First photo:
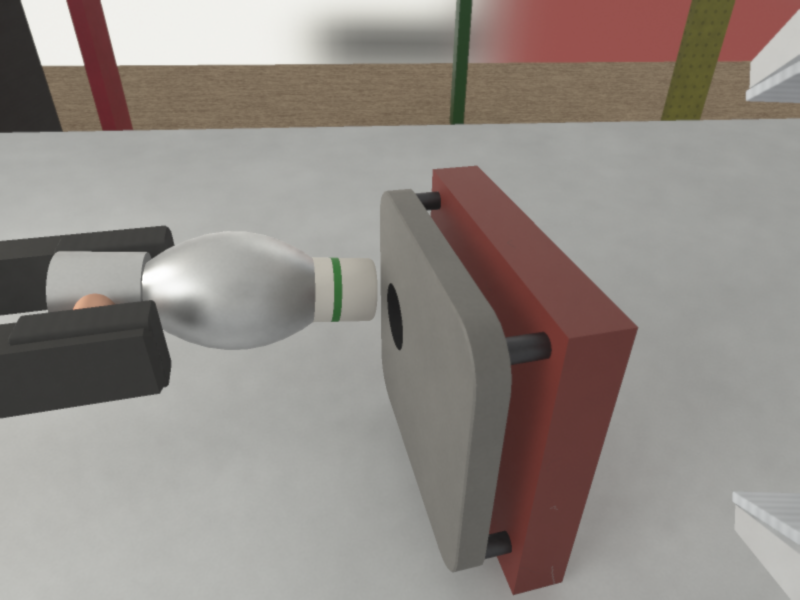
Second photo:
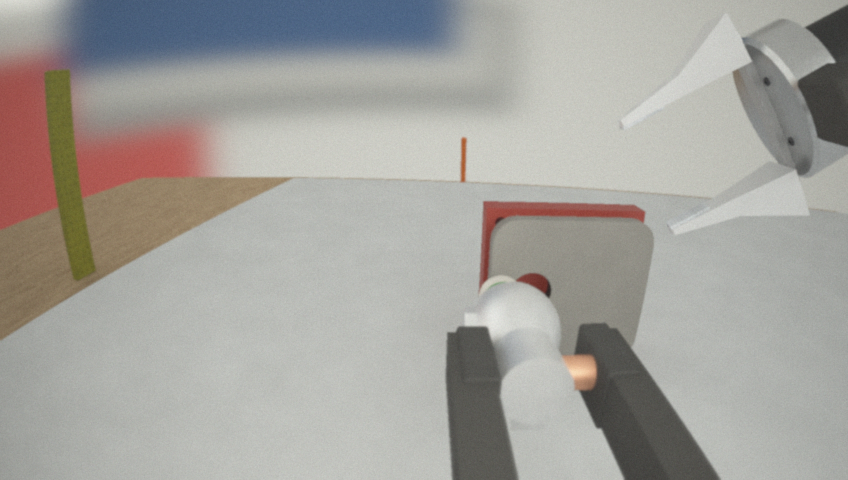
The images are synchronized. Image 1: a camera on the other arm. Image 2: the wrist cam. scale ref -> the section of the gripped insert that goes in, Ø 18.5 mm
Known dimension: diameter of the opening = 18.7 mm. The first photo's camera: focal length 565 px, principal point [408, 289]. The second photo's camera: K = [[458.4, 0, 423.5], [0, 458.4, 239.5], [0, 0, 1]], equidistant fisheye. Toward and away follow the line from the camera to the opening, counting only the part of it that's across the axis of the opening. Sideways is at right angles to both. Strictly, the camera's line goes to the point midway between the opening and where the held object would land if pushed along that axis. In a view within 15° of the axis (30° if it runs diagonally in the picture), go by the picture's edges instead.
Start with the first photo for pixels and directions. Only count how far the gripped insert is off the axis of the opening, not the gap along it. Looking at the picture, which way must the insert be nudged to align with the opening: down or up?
Down
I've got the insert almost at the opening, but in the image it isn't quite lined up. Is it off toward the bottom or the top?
top
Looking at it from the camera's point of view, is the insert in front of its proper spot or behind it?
behind
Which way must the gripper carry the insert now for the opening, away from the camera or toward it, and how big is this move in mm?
Toward the camera, 12 mm.
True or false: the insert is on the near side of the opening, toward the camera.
False
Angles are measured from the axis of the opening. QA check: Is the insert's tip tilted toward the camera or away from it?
The tip is tilted 2° away from the camera.
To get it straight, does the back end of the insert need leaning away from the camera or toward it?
Away from the camera
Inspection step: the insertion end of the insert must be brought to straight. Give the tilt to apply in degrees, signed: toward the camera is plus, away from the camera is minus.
2°
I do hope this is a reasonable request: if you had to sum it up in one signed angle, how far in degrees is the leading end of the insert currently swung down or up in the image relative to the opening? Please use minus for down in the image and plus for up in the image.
-7°
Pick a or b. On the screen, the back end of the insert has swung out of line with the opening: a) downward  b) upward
b
